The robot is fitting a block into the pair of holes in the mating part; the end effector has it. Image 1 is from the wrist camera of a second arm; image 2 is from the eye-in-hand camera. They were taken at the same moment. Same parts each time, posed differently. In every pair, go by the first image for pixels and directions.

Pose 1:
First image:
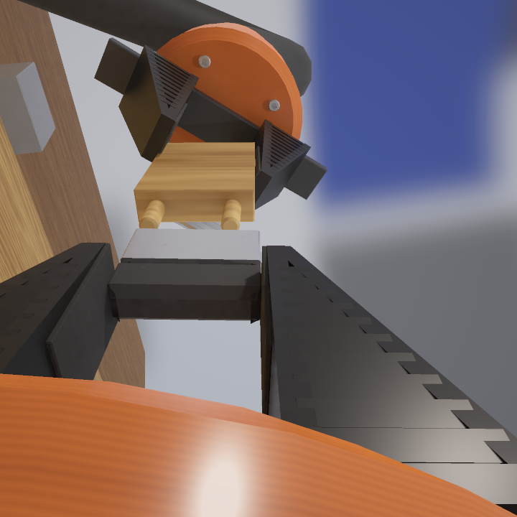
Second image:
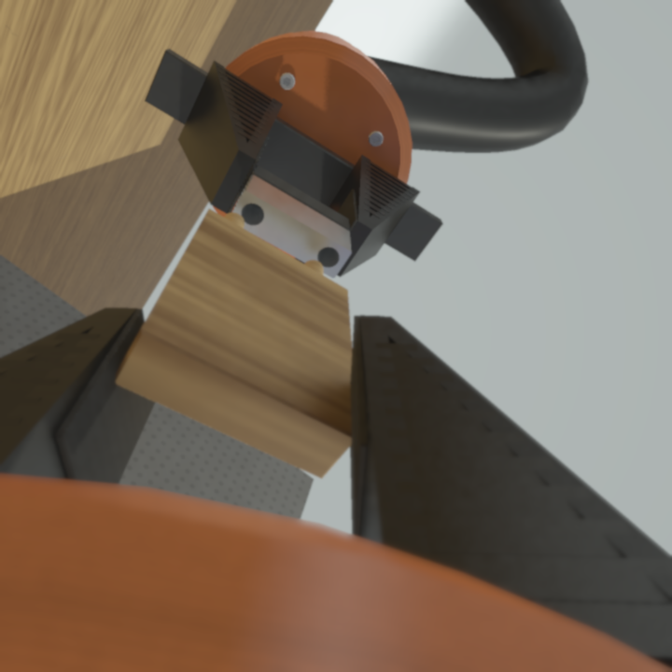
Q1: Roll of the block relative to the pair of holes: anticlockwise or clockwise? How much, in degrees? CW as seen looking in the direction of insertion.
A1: Clockwise, 2 deg
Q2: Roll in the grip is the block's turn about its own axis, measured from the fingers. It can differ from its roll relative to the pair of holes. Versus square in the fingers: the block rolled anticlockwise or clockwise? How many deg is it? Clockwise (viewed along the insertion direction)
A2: Clockwise, 31 deg
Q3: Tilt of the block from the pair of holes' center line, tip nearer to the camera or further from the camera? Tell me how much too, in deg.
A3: 0 deg
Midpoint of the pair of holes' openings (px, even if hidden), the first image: (198, 245)
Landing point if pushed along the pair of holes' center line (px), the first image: (185, 239)

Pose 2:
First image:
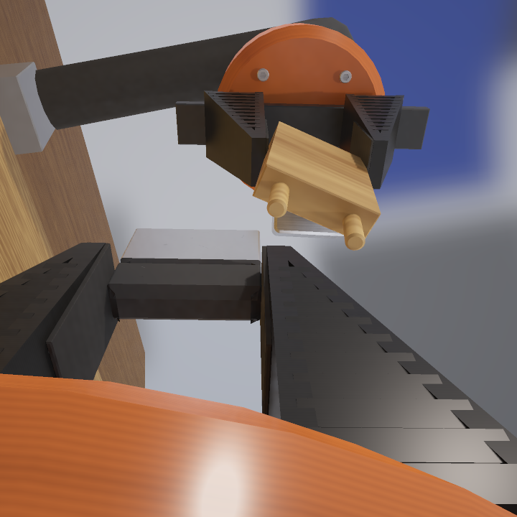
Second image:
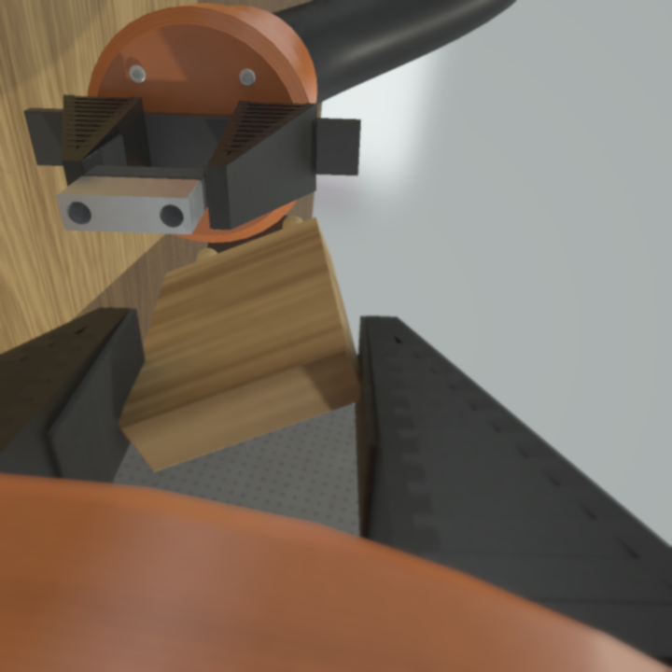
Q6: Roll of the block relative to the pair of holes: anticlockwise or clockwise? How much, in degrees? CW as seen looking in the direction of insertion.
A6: Anticlockwise, 21 deg
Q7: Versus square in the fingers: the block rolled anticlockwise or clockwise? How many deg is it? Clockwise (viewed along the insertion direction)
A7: Anticlockwise, 21 deg
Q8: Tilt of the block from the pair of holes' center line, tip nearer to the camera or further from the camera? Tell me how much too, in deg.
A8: 0 deg
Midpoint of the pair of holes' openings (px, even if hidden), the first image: (198, 245)
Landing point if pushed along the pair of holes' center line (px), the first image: (317, 229)

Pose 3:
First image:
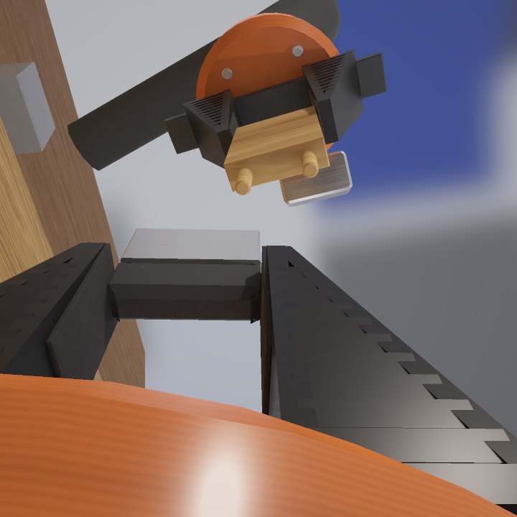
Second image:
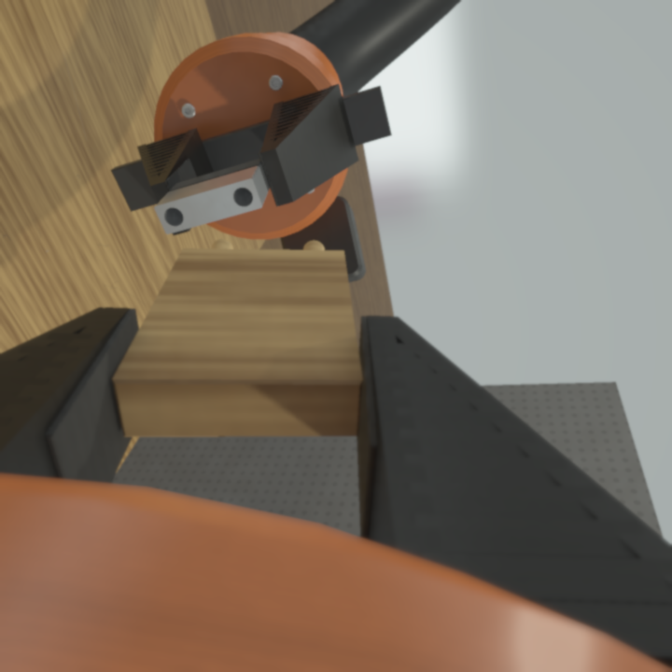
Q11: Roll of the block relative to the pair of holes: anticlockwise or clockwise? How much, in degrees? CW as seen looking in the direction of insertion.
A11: Clockwise, 18 deg
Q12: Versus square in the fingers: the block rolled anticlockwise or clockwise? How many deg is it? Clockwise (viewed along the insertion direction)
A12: 0 deg
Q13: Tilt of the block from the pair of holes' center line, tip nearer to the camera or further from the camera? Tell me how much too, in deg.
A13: 0 deg
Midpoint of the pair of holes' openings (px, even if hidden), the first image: (198, 245)
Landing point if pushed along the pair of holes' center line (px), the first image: (282, 226)

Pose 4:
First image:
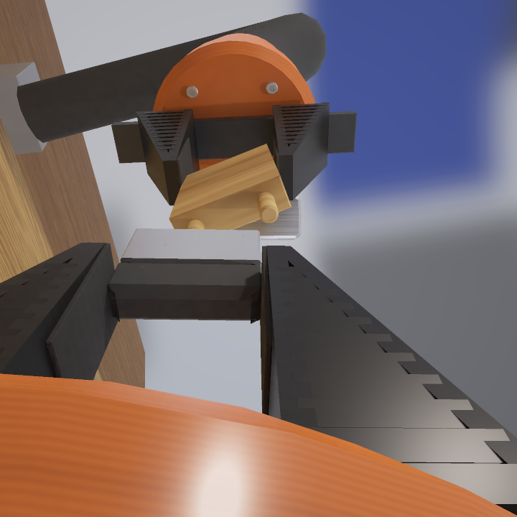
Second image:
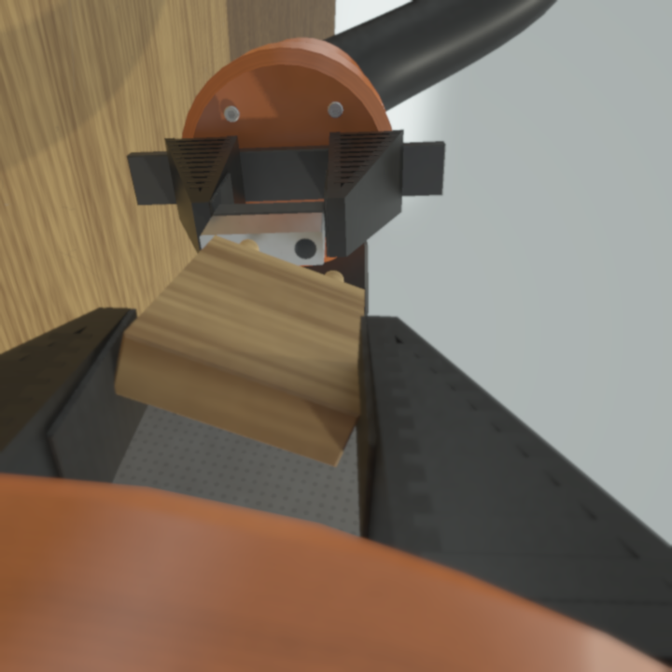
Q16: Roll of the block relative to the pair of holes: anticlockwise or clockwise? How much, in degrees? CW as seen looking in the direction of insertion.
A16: Clockwise, 22 deg
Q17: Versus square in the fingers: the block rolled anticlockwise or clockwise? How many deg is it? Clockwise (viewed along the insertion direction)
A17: Clockwise, 18 deg
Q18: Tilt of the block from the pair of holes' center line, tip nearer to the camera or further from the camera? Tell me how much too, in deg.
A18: Nearer, 6 deg
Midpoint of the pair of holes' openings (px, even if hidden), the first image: (198, 245)
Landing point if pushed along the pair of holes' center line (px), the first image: (229, 241)

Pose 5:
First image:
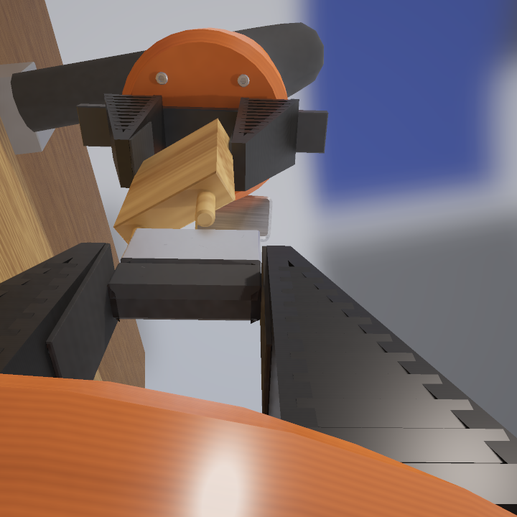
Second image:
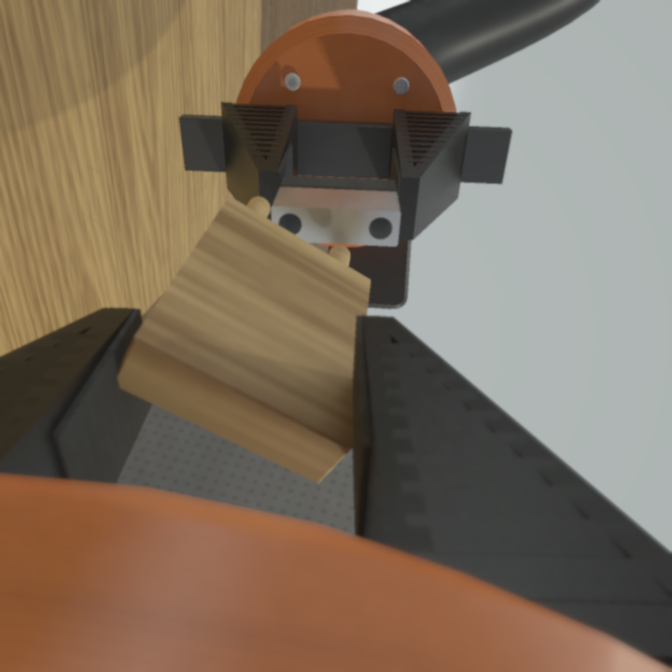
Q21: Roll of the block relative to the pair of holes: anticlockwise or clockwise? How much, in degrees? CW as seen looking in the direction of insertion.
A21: Clockwise, 30 deg
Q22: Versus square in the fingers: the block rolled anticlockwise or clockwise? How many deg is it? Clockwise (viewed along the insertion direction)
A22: Clockwise, 29 deg
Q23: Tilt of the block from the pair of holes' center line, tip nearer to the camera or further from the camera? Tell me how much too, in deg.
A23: Further, 2 deg
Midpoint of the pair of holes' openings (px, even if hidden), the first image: (198, 245)
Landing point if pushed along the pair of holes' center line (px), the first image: (166, 244)
